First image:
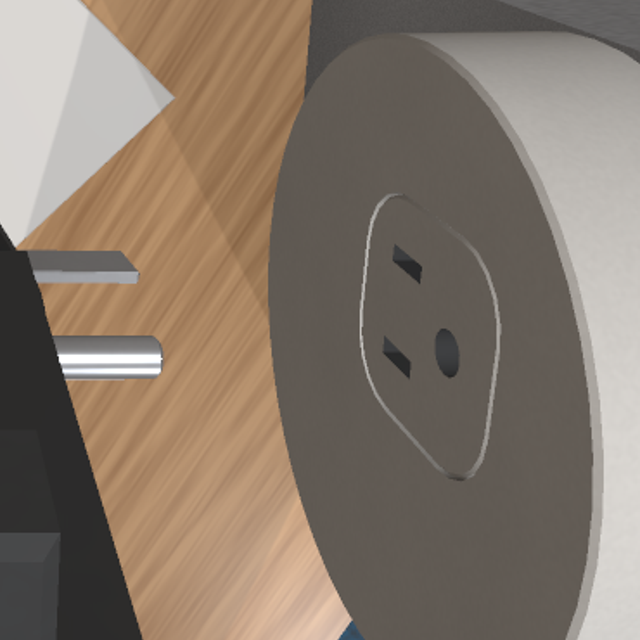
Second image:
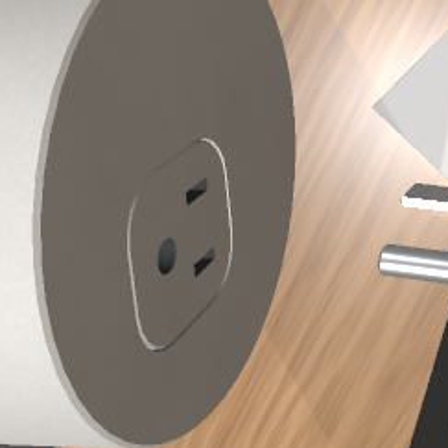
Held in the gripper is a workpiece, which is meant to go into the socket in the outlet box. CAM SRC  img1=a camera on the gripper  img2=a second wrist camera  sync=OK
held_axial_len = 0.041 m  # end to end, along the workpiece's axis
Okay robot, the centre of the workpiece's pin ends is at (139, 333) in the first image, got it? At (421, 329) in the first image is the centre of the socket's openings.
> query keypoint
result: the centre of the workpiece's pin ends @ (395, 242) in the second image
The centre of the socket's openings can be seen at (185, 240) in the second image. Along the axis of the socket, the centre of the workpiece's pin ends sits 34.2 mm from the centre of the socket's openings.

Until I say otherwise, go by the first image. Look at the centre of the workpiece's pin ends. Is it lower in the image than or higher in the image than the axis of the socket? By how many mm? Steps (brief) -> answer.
Tip at (139, 333), socket at (421, 329)
Gap along the axis ≈ 34.2 mm
Pushed straight in, it lands at (417, 325)
Its miss has a component of 4.1 px toward the top of the picture
Scale that way ≈ 8.55 px/mm
Offset = 4.1 / 8.55 = 0.5 mm
Final answer: 0.5 mm higher

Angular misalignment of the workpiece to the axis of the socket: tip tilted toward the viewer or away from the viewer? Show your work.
If it were straight, the workpiece would be seen about 75° from end-on
It's seen about 69° from end-on
Its tail end leans 75 - 69 = 6° toward the viewer, so its tip points away from the viewer
Final answer: Away

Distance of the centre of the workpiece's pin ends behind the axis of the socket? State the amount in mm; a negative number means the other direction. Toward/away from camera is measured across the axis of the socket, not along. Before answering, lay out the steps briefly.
The first image: tip at (139, 333), socket at (421, 329)
The second image: tip at (395, 242), socket at (185, 240)
Let g be the gap along the axis, d the offset away from the first image's camera, and s the offset downward in the first image
s ≈ -0.5 mm
In the first image it looks 31.0 mm out along the axis: 0.89 g + 0.45 d = 31.0
In the second image it looks -0.4 mm across the axis (down is positive): -0.8 d - 0.61 s = -0.4
Solving: g = 34.4 mm, d = 0.9 mm
Final answer: 0.9
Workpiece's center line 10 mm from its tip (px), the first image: (59, 333)
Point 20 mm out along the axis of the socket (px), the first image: (259, 334)
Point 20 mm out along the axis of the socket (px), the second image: (306, 243)
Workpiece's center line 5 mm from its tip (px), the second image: (425, 246)
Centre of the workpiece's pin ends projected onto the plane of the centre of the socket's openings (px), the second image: (188, 237)
